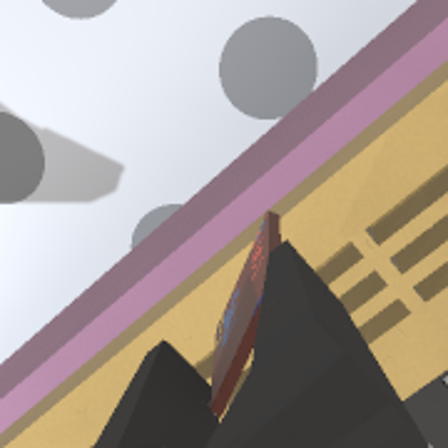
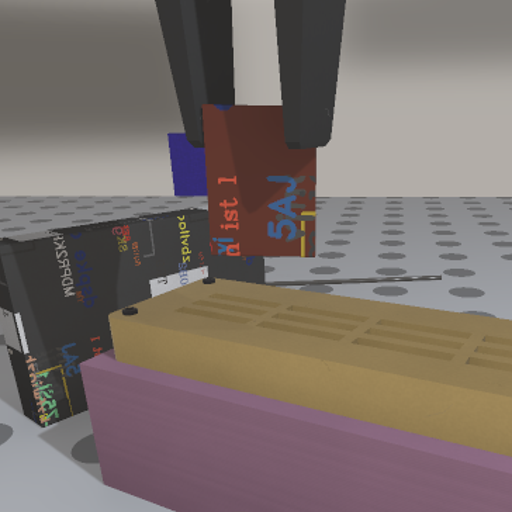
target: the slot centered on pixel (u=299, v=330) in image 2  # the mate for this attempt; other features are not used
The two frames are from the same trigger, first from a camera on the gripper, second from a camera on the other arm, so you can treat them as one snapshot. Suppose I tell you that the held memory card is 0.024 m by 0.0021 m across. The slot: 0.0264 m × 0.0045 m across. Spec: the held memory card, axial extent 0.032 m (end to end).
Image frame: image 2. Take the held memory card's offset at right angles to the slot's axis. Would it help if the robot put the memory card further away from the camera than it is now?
Yes

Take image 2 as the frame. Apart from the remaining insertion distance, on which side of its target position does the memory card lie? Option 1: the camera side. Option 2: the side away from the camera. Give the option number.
1

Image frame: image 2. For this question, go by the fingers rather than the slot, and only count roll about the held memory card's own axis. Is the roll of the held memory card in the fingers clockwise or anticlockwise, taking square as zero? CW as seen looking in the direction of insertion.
anticlockwise

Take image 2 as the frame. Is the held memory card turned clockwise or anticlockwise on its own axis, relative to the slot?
anticlockwise

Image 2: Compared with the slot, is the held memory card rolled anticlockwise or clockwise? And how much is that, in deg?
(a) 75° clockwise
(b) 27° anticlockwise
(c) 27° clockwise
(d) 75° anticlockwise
b
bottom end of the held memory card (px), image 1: [246, 273]
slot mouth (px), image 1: [306, 289]
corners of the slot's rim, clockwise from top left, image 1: [250, 320], [350, 240], [364, 257], [263, 335]
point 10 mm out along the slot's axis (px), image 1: [308, 306]
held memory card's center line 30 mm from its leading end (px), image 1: [244, 345]
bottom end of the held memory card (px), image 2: [263, 255]
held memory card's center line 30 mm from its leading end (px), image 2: [260, 115]
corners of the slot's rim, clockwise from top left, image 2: [254, 325], [263, 320], [346, 335], [338, 340]
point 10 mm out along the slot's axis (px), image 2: [298, 295]
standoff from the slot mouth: 24 mm
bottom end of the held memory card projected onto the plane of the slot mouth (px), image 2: [269, 352]
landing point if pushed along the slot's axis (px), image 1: [248, 233]

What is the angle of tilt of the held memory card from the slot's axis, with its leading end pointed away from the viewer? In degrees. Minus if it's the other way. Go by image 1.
-2

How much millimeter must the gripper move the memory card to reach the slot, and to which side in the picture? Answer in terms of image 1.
11 mm to the right

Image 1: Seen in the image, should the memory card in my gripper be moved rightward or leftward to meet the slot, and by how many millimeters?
Rightward, 11 mm
